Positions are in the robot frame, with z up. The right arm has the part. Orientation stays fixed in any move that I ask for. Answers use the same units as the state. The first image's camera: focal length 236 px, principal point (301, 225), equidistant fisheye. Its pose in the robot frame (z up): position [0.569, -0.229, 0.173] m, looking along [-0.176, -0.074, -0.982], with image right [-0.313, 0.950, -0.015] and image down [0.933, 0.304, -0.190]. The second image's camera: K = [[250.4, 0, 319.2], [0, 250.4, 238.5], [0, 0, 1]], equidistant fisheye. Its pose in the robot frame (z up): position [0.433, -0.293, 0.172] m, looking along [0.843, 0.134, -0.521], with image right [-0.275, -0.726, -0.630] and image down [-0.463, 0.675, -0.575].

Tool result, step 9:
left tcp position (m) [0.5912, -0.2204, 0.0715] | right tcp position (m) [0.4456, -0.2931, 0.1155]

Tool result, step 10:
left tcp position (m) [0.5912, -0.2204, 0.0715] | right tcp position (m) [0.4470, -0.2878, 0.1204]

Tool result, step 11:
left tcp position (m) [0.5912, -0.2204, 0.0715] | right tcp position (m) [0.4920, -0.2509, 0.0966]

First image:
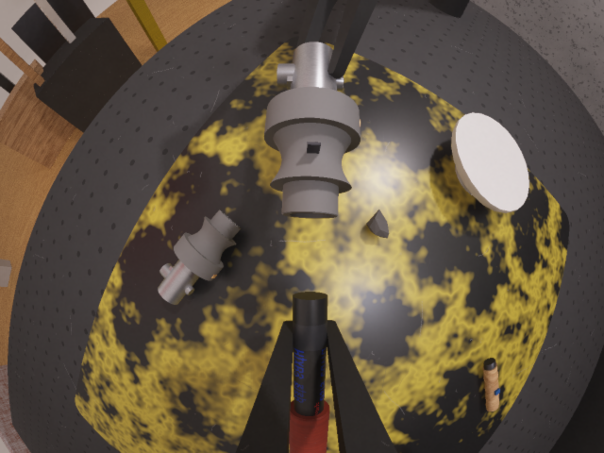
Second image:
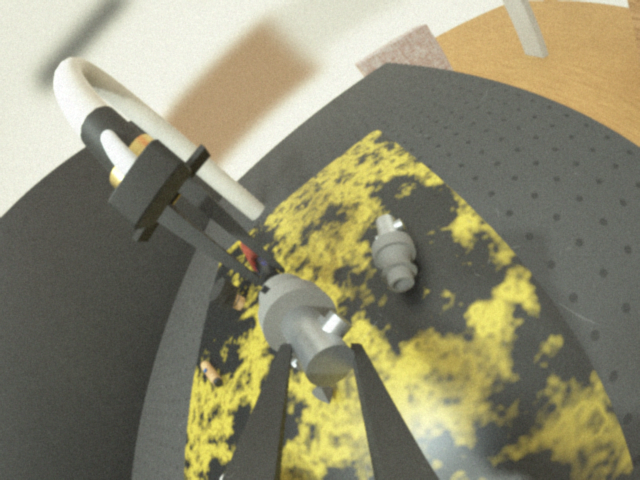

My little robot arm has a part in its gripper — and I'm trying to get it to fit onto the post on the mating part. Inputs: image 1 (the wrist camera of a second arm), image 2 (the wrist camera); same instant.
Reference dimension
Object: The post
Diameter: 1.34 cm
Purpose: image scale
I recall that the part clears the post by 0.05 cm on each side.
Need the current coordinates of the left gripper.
[0.5912, -0.2204, 0.0715]
